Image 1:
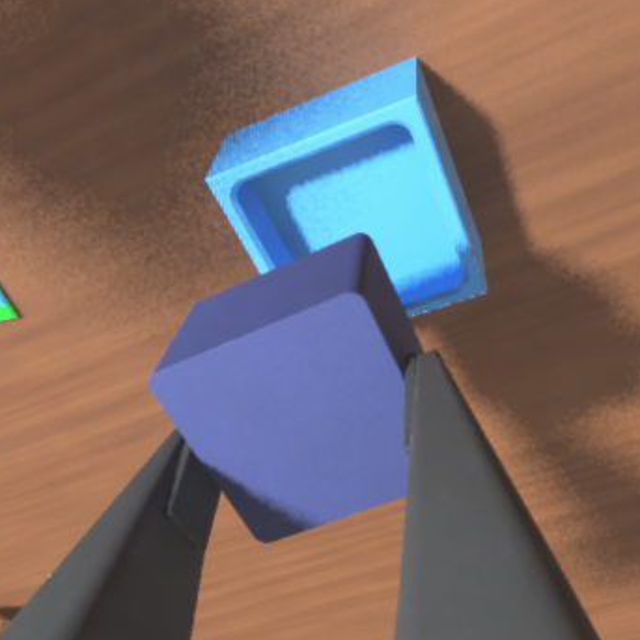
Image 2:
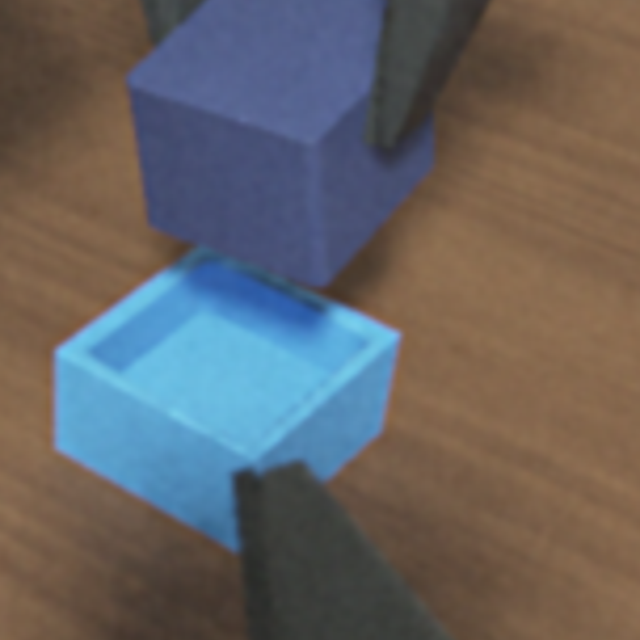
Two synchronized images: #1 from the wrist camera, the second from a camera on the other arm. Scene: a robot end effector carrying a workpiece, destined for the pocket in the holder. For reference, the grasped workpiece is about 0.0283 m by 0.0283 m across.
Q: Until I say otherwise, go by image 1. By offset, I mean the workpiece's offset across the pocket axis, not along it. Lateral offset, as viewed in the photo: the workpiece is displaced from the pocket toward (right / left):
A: Left

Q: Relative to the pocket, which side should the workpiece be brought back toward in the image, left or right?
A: Right

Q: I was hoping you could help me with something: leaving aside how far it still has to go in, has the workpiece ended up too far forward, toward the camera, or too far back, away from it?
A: back

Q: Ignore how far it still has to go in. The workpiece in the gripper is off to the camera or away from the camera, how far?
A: Away from the camera, 5.6 mm.

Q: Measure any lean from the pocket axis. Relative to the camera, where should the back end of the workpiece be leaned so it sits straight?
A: Away from the camera

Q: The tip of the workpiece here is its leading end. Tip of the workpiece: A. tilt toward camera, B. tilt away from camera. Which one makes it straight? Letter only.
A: A

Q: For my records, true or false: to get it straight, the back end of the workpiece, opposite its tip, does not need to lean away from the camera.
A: False

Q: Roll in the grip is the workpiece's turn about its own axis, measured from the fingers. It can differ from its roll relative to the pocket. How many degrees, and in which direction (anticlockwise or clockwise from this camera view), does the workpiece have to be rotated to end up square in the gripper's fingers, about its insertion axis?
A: 2.6°, clockwise

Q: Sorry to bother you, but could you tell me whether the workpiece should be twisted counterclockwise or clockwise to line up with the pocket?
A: Clockwise
